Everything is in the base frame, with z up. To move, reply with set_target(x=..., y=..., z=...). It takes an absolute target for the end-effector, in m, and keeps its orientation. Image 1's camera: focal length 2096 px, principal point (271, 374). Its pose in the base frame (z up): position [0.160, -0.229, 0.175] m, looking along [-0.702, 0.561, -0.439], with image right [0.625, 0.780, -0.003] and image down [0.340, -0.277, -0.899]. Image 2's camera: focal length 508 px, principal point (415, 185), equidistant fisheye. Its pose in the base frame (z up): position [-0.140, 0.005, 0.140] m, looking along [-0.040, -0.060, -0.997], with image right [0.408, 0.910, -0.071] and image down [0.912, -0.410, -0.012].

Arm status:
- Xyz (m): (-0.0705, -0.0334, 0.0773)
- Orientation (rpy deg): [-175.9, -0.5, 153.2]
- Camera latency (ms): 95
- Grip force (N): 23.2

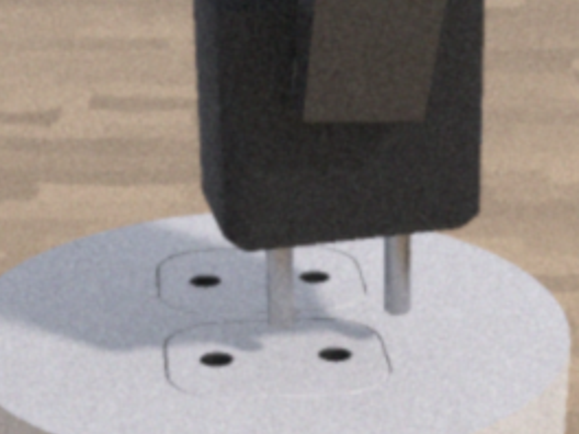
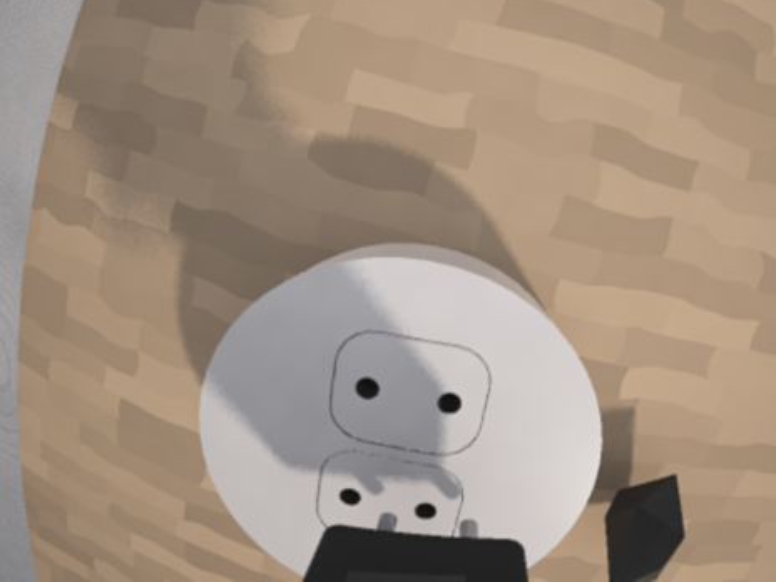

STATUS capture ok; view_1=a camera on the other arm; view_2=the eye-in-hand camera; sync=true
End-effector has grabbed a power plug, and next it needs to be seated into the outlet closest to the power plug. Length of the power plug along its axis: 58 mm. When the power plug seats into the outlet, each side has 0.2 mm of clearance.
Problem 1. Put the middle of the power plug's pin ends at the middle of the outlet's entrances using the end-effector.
set_target(x=-0.0753, y=-0.0426, z=0.0714)
